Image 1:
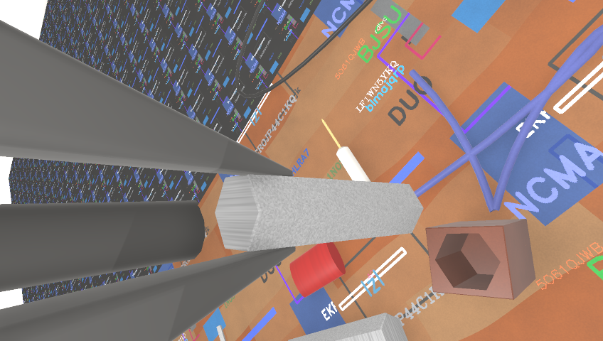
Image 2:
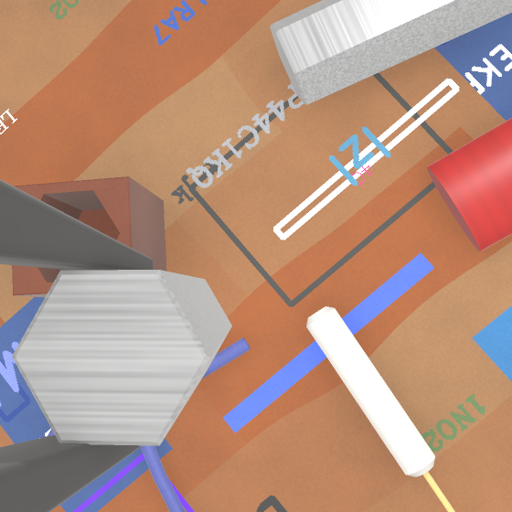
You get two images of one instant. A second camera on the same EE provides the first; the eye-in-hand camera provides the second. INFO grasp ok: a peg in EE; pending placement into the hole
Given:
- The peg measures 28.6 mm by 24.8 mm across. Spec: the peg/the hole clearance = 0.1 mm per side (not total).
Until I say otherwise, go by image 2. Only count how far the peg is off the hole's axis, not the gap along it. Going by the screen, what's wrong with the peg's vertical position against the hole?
It's low
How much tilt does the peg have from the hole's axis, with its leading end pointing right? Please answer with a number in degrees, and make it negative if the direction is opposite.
-4.7
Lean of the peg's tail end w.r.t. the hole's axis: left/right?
right
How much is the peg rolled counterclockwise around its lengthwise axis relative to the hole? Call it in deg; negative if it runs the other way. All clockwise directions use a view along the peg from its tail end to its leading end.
-2.8
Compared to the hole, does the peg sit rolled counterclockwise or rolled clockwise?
clockwise
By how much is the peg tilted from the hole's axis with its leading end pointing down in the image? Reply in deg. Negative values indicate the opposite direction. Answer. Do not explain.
-1.7
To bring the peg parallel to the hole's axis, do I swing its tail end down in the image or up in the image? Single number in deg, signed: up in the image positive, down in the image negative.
1.7
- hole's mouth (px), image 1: [465, 260]
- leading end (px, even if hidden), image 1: [398, 208]
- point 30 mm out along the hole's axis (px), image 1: [440, 272]
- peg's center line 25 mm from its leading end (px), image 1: [370, 209]
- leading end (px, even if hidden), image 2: [178, 325]
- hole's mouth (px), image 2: [69, 236]
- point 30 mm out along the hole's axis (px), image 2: [30, 224]
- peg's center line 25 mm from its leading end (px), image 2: [168, 330]
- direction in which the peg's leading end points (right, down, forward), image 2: [0.11, 0.04, 0.99]
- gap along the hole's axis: 1 mm
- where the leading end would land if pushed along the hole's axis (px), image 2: [179, 325]
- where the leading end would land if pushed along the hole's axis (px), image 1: [400, 208]
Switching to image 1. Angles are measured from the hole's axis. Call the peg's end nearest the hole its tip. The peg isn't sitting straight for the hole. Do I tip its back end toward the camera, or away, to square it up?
Toward
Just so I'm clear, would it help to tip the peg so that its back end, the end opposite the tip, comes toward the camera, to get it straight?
Yes
